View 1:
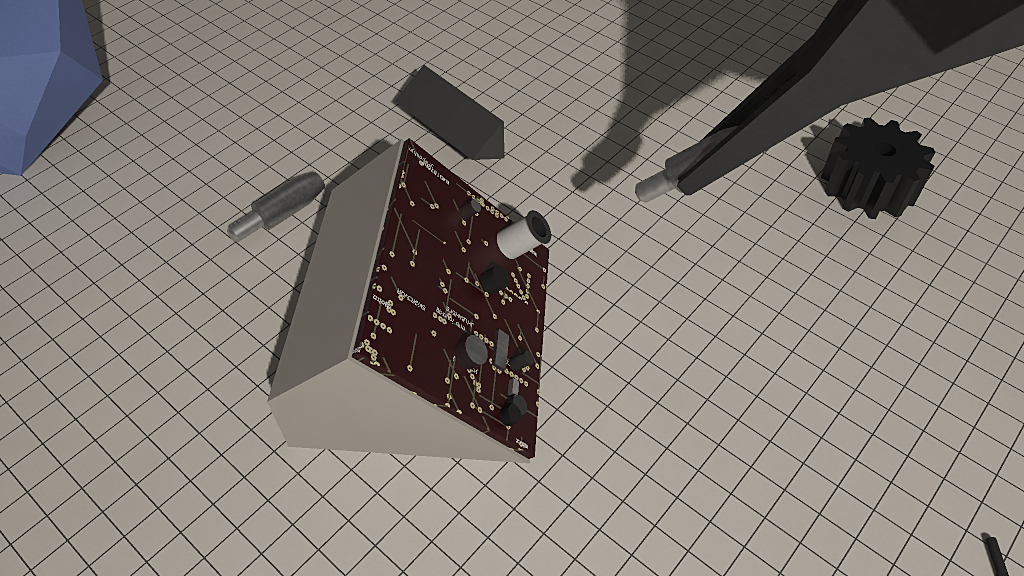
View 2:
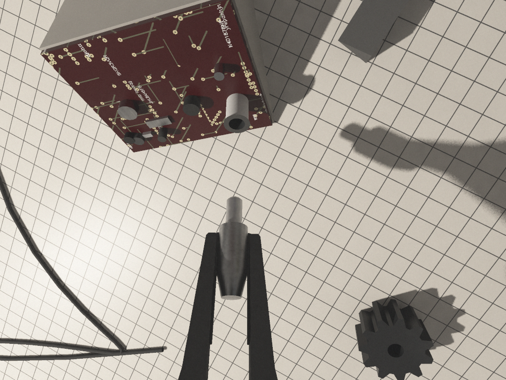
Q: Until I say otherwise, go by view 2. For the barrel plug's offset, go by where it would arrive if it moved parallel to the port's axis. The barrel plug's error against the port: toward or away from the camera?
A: Away
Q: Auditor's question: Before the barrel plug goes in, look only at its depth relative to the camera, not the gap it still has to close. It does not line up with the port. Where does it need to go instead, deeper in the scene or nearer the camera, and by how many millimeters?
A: Nearer the camera, 5.6 mm
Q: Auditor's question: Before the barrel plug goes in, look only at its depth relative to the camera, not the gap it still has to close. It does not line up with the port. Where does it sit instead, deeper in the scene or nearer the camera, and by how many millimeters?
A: Deeper in the scene, 5.6 mm
